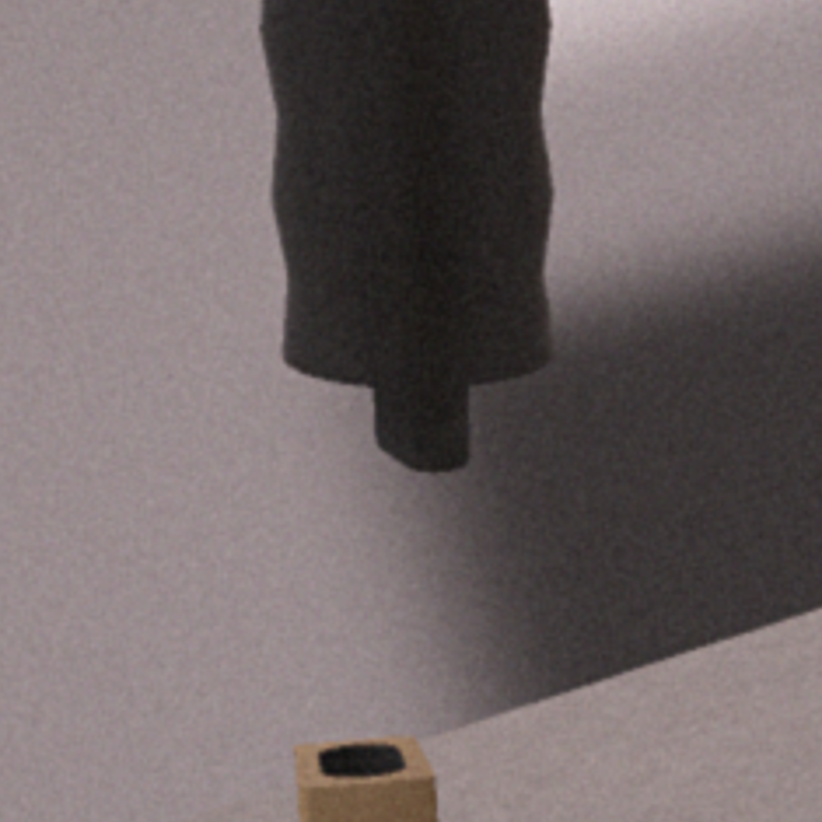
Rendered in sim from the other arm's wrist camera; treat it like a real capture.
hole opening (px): (361, 759)
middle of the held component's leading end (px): (422, 453)
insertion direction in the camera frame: [0.06, 1.00, 0.05]
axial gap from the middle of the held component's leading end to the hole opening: 16.9 mm
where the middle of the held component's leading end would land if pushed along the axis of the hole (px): (438, 729)
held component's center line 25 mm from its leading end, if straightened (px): (398, 37)

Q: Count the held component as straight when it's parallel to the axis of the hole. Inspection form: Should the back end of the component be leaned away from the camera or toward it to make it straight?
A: The back end should be leaned 16° away from the camera.

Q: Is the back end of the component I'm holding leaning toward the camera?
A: Yes.

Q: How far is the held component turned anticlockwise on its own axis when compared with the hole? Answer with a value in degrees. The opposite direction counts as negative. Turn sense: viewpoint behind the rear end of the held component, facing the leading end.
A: 16

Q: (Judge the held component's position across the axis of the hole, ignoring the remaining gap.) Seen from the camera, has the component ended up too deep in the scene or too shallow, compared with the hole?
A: Too deep

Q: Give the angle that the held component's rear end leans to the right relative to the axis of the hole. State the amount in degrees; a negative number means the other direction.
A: 1
